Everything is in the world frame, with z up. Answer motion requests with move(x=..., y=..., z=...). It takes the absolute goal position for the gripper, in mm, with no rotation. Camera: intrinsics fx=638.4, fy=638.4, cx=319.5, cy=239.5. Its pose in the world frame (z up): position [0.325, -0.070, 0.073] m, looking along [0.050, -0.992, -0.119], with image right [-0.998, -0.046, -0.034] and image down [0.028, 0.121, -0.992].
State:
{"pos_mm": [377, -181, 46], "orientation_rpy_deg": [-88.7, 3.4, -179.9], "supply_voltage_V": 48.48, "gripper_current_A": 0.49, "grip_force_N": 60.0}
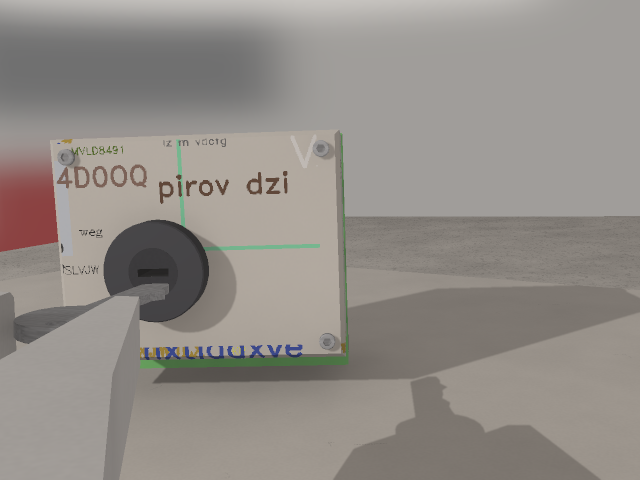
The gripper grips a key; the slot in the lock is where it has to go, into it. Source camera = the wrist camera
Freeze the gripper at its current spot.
move(x=377, y=-181, z=46)
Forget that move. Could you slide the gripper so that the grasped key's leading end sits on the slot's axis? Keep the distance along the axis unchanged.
move(x=389, y=-181, z=45)
